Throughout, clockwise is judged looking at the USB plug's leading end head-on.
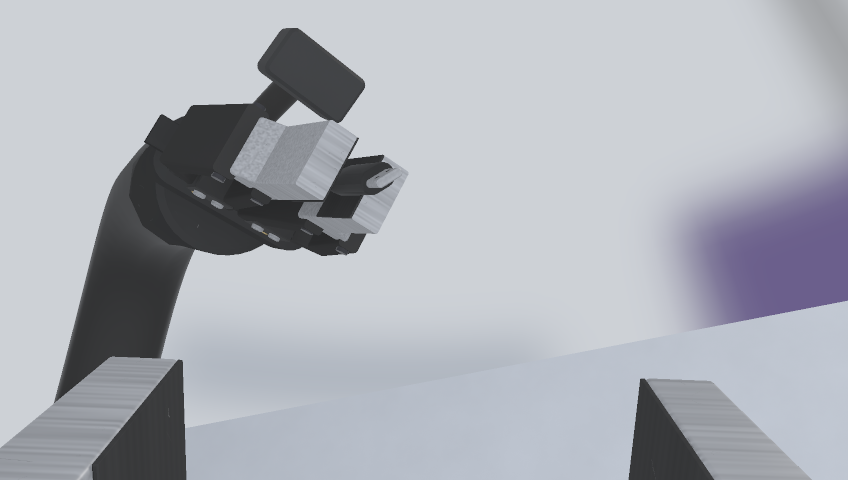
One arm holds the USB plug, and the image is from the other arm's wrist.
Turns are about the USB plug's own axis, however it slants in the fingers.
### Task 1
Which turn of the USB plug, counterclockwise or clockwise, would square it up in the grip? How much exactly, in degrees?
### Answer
counterclockwise, 30°

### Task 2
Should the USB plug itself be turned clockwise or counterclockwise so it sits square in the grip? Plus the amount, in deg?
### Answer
counterclockwise, 30°
